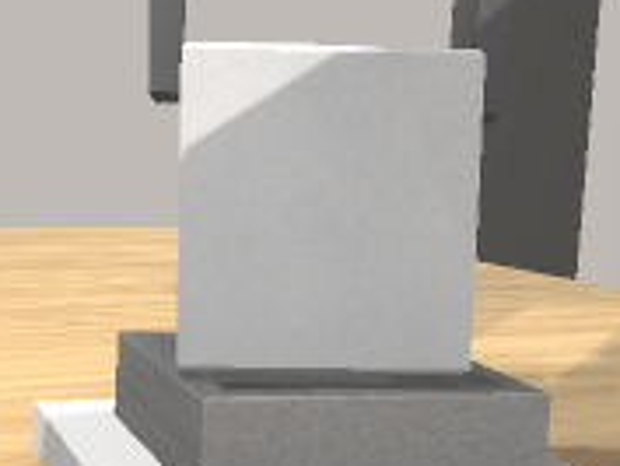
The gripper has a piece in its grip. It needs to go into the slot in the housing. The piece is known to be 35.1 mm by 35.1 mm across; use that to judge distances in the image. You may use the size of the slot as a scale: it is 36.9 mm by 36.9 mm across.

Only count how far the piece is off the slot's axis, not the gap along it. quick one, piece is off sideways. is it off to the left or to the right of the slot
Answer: to the left
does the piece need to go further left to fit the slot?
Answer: no
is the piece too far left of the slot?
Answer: yes
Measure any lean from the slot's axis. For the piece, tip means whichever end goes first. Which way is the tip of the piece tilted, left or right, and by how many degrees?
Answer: Right, 1.8 degrees
